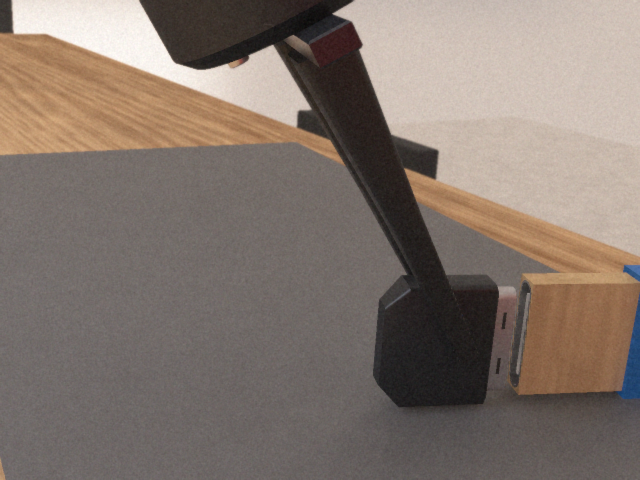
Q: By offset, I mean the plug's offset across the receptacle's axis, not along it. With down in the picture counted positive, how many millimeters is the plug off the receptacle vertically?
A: 1 mm
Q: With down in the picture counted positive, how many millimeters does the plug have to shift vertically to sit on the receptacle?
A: -1 mm
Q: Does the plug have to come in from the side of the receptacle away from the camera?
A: No
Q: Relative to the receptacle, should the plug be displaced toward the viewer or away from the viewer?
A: Away from the viewer
